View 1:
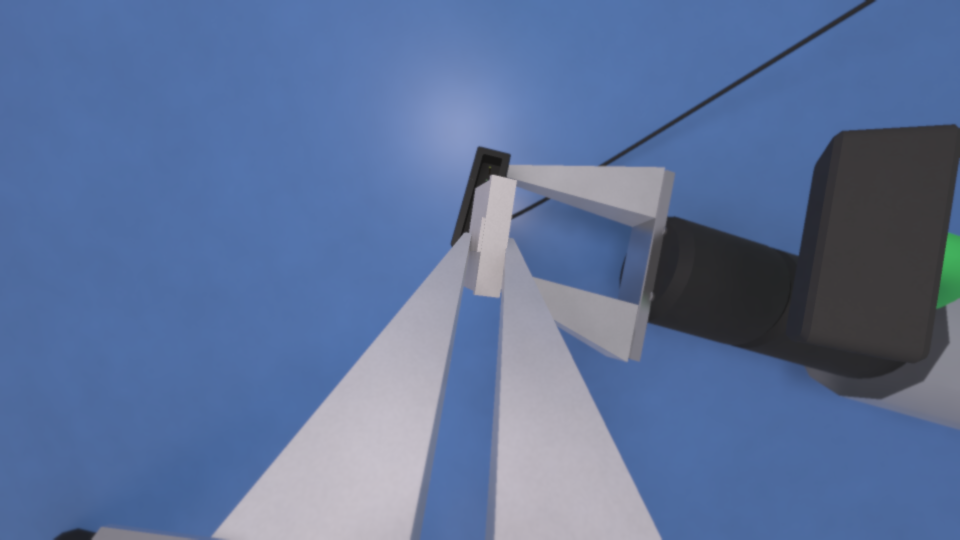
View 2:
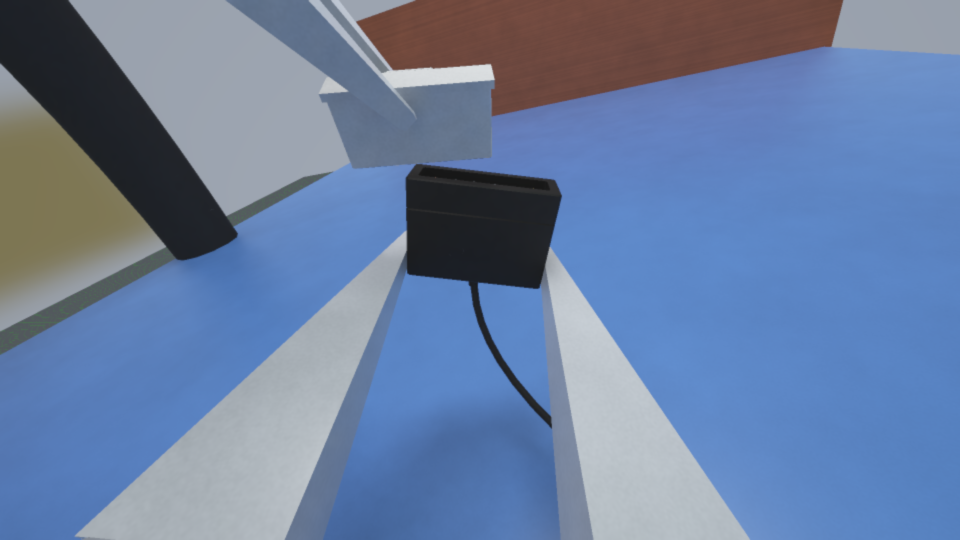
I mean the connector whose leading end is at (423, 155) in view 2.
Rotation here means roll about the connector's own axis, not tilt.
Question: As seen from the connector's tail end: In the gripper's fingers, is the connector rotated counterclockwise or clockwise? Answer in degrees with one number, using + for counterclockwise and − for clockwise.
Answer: -2
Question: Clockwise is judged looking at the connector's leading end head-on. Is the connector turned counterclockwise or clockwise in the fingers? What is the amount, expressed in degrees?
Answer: Counterclockwise, 2°
